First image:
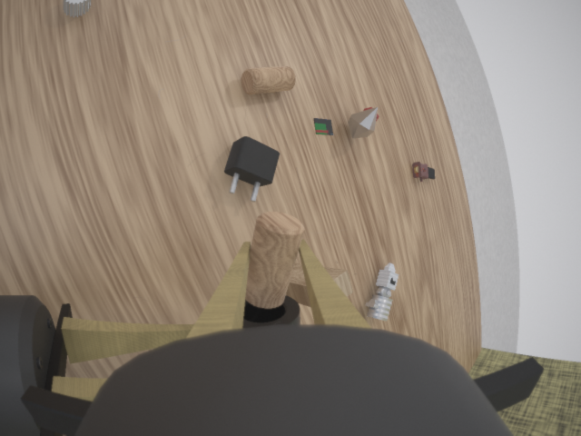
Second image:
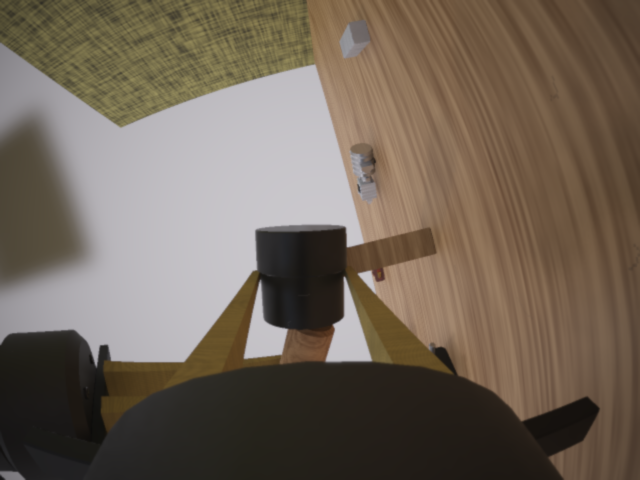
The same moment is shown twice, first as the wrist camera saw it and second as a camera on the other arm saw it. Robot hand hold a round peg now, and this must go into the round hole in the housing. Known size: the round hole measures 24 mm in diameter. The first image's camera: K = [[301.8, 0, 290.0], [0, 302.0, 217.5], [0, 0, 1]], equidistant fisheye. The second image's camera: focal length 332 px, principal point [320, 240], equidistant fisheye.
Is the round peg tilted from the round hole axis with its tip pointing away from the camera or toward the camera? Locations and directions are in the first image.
away
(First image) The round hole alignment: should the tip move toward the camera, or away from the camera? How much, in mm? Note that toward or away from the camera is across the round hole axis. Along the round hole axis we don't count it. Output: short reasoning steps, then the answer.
The first image: tip at [262, 297], round hole at [262, 309]
The second image: tip at [313, 321], round hole at [303, 314]
Let g be the gap along the axis, d the offset away from the first image's camera, and s the offset to the right in the first image
s ≈ 0.4 mm
In the first image it looks 6.7 mm out along the axis: 0.86 g + 0.52 d = 6.7
In the second image it looks 4.7 mm across the axis (right is positive): 0.9 d - 0.44 s = 4.7
Solving: g = 4.5 mm, d = 5.4 mm
Answer: toward, 5.4 mm
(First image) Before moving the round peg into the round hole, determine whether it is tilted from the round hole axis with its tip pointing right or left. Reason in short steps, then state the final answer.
Tip at [262, 297]
30 mm back along its center line: [274, 249]
If it were straight, that would be at [258, 245]
The difference has a component of 14.9 px right
At about 2.0 px/mm, that's 14.9 / 2.0 = 7.4 mm
Its back end leans asin(7.4 / 30) = 14° that way, so its tip points left
Answer: left
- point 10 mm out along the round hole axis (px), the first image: [261, 293]
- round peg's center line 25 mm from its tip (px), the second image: [302, 360]
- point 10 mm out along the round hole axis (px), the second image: [304, 333]
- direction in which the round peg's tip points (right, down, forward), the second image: [0.23, -0.94, -0.24]
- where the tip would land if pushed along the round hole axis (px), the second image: [313, 312]
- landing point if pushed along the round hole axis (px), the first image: [263, 304]
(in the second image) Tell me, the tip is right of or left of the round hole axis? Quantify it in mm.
right, 4.6 mm
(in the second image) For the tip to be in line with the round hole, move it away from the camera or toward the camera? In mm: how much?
toward, 2.8 mm
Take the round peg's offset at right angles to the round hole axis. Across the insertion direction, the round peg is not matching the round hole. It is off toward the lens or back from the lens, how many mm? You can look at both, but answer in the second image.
Back from the lens, 2.8 mm.
